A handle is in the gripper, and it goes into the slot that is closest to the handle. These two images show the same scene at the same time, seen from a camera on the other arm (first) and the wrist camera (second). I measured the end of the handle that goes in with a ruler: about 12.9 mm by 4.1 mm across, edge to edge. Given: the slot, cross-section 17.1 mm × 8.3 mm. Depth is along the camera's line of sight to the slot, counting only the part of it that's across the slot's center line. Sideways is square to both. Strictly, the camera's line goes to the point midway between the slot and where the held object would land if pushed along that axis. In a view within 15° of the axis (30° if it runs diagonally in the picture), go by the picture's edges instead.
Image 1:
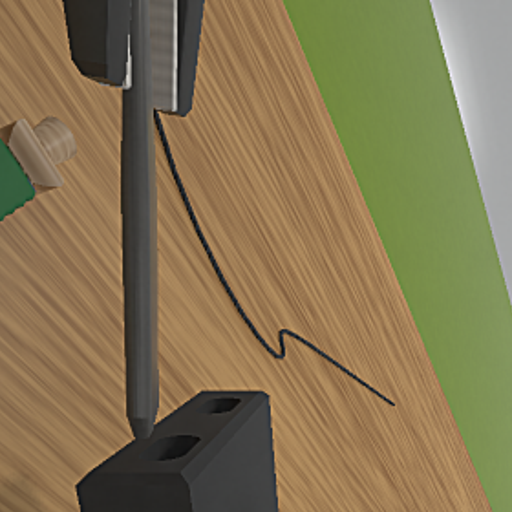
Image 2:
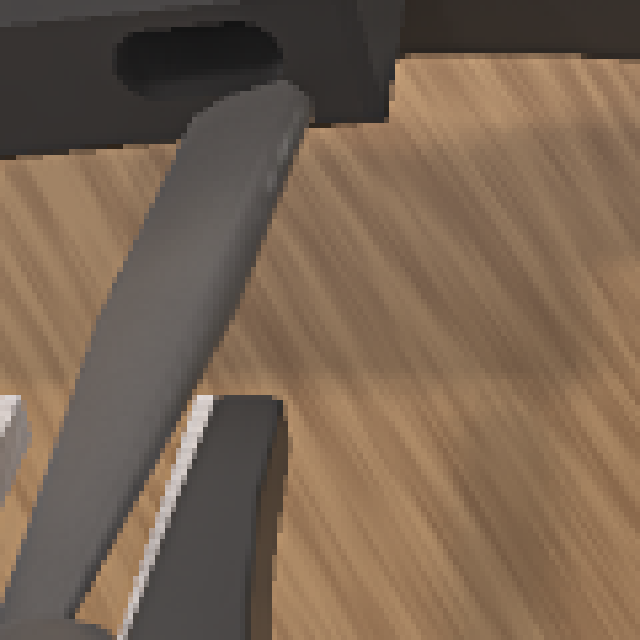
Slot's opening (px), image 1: (170, 447)
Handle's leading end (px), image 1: (143, 433)
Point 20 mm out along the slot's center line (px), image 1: (154, 334)
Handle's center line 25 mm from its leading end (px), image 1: (141, 279)
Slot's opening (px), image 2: (198, 61)
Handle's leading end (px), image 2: (260, 98)
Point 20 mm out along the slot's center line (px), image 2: (165, 186)
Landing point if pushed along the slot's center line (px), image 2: (266, 73)
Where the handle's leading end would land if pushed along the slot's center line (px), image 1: (147, 457)
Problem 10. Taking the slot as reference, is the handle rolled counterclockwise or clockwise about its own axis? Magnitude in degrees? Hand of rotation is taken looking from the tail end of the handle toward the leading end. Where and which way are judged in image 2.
12° counterclockwise
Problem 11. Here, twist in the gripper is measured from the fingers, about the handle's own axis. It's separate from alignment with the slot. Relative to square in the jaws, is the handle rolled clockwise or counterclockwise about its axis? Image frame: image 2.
Counterclockwise
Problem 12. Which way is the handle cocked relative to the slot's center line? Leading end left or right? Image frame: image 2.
Right
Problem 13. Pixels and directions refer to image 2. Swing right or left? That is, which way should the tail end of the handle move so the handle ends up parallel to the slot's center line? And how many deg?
6° right
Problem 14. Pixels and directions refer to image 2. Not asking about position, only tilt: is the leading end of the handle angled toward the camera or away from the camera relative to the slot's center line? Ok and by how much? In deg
5° away
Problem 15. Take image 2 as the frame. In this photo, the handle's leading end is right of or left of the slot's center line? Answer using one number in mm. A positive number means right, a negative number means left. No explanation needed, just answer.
7
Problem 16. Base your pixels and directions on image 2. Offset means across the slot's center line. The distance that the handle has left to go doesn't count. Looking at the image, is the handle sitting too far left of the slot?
No
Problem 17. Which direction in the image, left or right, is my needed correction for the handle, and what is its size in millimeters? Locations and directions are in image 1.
Right, 4 mm
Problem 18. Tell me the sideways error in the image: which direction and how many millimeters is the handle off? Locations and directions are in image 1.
Left, 4 mm
